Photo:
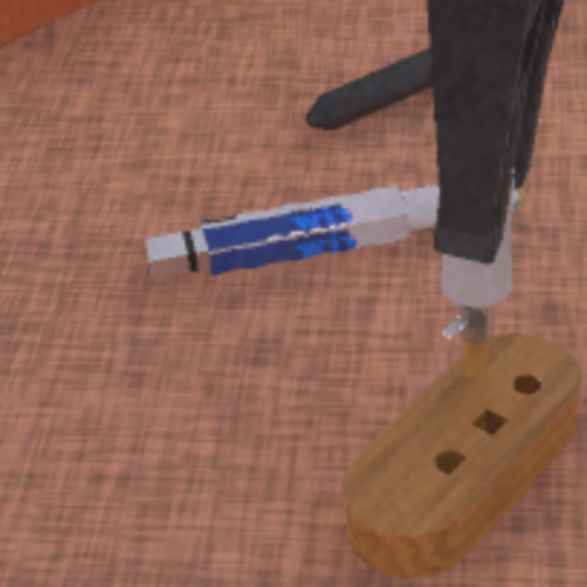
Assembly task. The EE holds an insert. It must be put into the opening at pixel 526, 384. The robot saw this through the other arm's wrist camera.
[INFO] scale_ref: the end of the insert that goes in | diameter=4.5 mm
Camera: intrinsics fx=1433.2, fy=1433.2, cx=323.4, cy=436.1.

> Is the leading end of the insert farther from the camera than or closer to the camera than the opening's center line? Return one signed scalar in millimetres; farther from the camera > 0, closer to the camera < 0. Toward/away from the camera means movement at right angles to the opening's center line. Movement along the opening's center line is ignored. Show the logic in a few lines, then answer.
Tip at (474, 372), opening at (526, 384)
Gap along the axis ≈ 0.2 mm
Pushed straight in, it lands at (474, 372)
Its miss has a component of 9.4 px farther from the camera
Scale that way ≈ 3.74 px/mm
Offset = 9.4 / 3.74 = 2.5 mm
Final answer: 2.5
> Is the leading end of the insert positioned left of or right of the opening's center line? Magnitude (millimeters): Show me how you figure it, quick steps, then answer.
Tip at (474, 372), opening at (526, 384)
Gap along the axis ≈ 0.2 mm
Pushed straight in, it lands at (474, 372)
Its miss has a component of 53.0 px left
Scale that way ≈ 5.38 px/mm
Offset = 53.0 / 5.38 = 9.9 mm
Final answer: 9.9 mm left
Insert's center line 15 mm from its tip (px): (475, 313)
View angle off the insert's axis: 45°
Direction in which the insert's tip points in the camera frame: [0.06, 0.68, 0.73]
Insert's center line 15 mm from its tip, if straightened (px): (475, 312)
